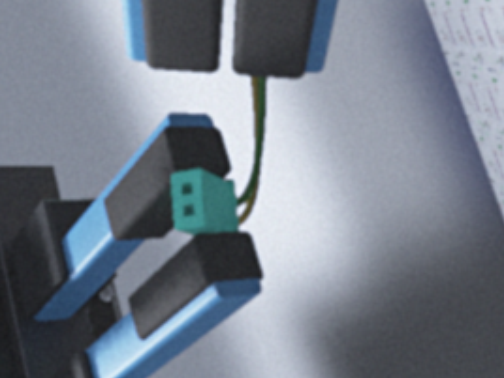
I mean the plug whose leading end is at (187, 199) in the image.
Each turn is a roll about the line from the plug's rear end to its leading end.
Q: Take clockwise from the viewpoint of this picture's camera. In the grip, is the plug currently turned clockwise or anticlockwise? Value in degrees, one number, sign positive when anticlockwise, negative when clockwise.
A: -13
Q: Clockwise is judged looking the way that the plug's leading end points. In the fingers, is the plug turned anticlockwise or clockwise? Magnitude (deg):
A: 13° anticlockwise
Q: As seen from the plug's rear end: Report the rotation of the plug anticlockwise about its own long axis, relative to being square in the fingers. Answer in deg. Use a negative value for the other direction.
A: 13
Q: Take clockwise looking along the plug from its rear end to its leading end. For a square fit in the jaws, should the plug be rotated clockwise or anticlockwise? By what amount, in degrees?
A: 13° clockwise
